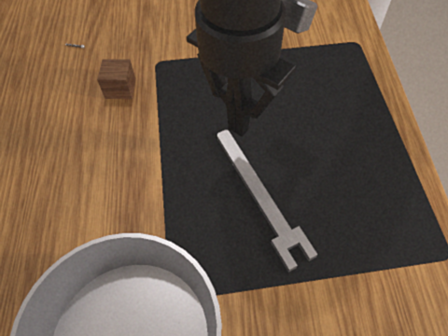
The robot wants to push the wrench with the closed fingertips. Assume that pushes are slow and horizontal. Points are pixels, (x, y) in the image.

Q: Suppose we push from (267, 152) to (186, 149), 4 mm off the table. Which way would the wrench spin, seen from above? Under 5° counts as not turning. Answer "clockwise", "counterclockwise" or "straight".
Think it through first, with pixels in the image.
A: In the image, it goes mostly left.
The center of mass is at (262, 198).
The push's line passes above the center of mass.
Pushing left, above the center of mass, turns it counterclockwise.
Answer: counterclockwise
